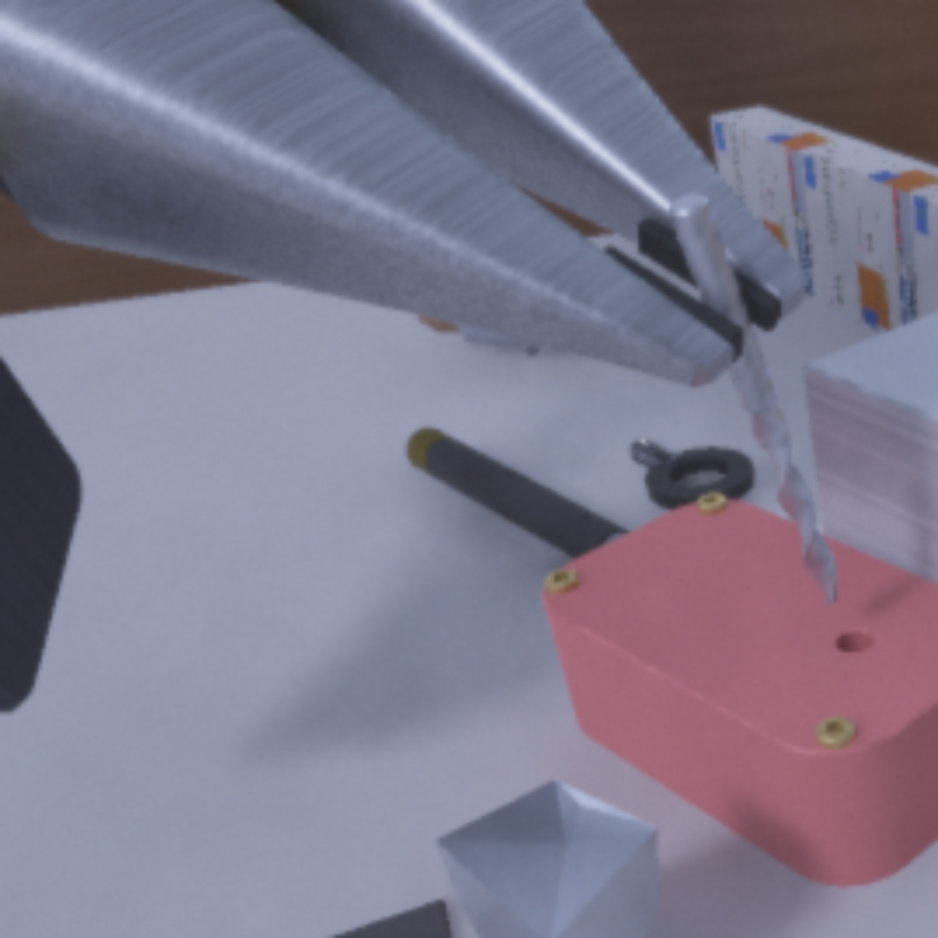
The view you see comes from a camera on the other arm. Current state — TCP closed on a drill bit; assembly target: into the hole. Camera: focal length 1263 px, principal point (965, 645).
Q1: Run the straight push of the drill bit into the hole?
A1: No. Swing the drill bit's rear end 10° right and 8° farther from the camera, pivoting on its leading end. Shift the drill bit 3 mm right and 3 mm closer to the camera. Then push it straight in.
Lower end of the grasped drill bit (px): (830, 596)
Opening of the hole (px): (855, 640)
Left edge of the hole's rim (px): (836, 642)
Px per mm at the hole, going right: 6.8
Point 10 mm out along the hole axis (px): (848, 583)
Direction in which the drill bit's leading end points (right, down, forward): [0.19, 0.69, 0.70]
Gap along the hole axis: 7 mm
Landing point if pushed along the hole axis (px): (835, 633)
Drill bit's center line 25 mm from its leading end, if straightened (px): (811, 439)
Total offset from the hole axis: 4 mm
